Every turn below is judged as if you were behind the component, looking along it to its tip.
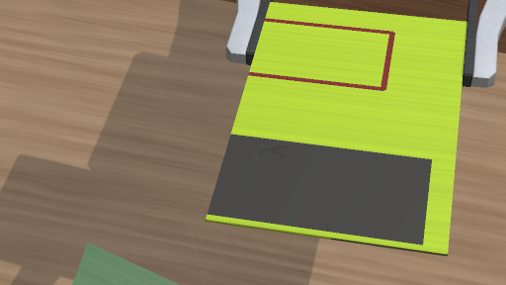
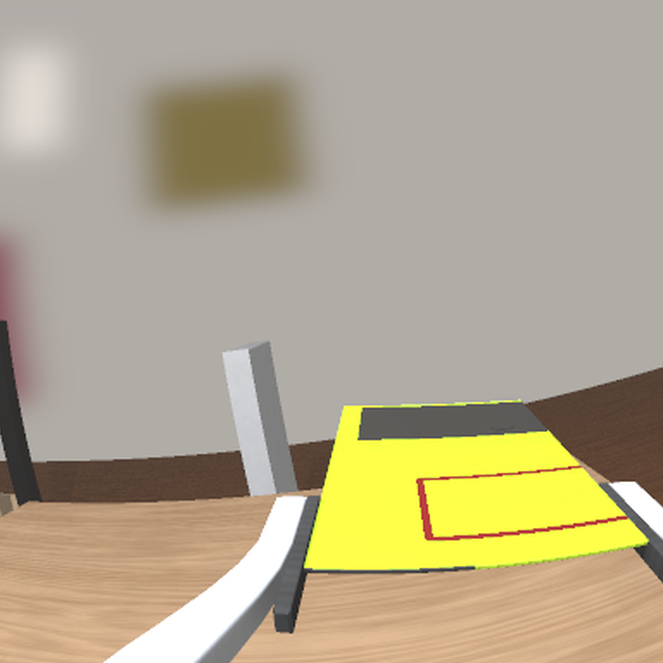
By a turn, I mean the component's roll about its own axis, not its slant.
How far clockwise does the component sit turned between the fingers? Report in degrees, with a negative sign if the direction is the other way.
-0.9
